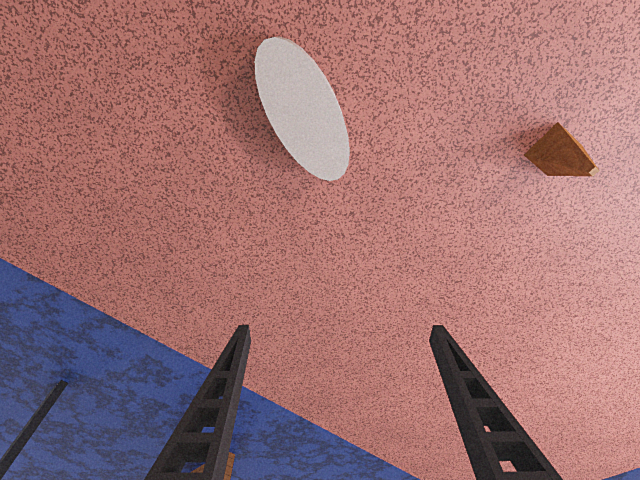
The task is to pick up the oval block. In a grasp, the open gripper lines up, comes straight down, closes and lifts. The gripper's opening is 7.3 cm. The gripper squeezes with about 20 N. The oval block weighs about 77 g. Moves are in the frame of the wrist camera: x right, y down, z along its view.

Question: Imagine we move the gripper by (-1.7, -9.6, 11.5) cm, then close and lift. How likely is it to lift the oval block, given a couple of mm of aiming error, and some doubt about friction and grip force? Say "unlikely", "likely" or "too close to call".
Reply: too close to call
